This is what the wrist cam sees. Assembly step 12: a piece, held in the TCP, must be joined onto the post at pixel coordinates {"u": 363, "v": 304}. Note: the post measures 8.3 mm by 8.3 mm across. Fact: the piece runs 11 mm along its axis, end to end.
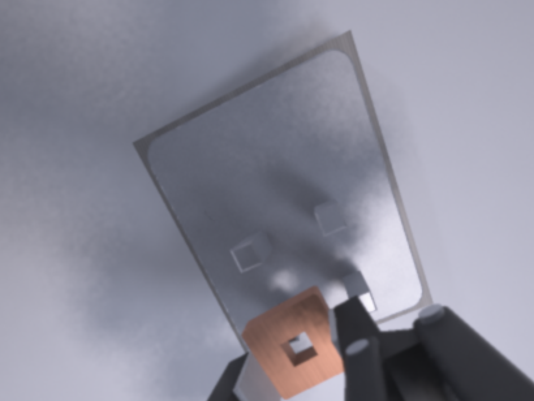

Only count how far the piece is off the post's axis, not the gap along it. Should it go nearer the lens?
Yes
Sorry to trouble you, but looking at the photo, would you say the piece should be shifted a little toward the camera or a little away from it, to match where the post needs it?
toward
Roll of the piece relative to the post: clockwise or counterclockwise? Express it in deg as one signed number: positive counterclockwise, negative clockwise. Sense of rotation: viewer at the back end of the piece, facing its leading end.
6
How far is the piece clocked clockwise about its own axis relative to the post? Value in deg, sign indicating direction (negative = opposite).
-6
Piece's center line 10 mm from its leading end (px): [299, 348]
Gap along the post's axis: 10.9 mm
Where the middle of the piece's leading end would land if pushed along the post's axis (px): [301, 326]
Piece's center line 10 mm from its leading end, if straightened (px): [299, 348]
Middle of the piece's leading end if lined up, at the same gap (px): [366, 314]
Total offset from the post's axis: 23.4 mm
